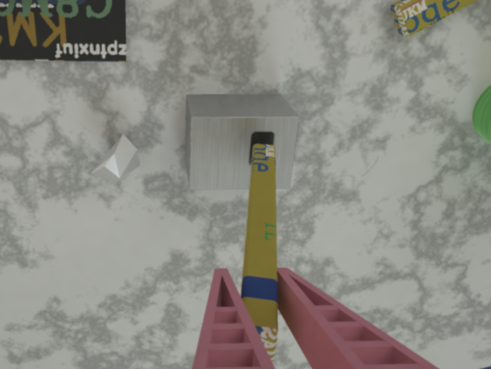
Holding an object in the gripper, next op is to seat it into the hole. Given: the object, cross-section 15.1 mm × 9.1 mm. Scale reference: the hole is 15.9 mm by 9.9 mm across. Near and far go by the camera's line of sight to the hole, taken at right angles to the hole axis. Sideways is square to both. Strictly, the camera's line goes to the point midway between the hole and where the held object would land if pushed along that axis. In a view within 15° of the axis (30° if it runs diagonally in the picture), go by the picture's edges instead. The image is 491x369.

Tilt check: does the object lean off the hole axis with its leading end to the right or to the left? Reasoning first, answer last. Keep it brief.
Leading end at (262, 160)
50 mm back along its center line: (260, 229)
If it were straight, that would be at (294, 223)
The difference has a component of 33.8 px to the left
At about 3.12 px/mm, that's 33.8 / 3.12 = 10.8 mm
Its tail end leans asin(10.8 / 50) = 12° that way, so its leading end points to the right
Answer: Right
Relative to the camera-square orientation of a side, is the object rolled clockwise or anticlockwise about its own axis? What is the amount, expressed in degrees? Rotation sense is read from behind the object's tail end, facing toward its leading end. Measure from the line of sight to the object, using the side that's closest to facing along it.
4° clockwise
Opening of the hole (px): (261, 149)
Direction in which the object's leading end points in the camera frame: [0.19, -0.49, 0.85]
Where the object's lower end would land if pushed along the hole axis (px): (257, 150)
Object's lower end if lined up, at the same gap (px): (266, 158)
